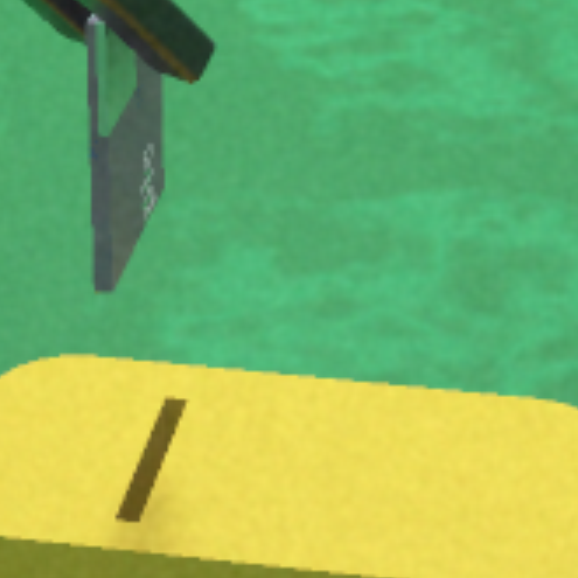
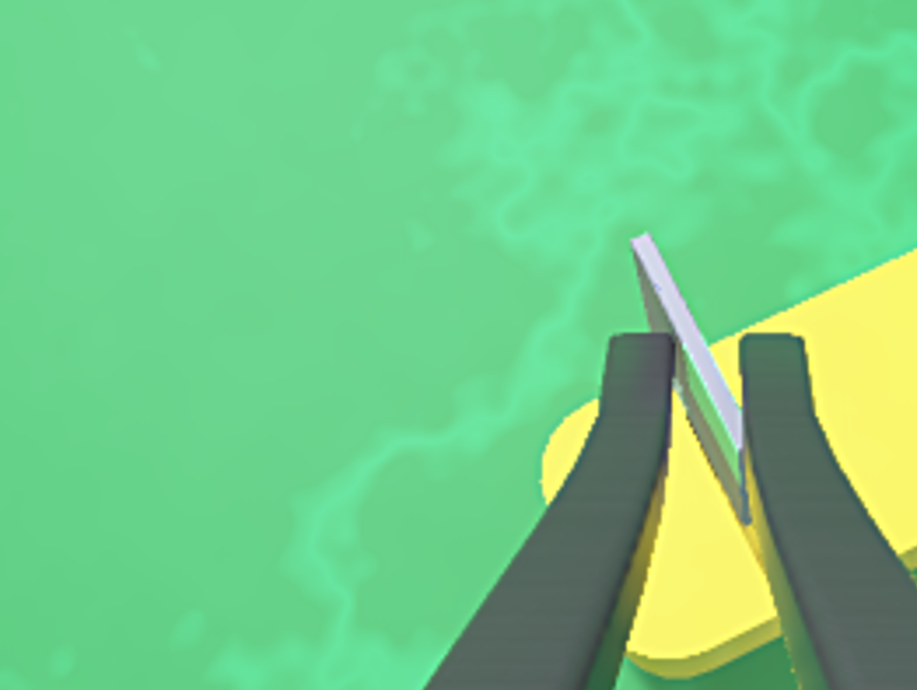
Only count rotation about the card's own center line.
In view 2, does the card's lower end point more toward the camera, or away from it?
Away
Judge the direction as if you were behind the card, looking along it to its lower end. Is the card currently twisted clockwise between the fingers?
No
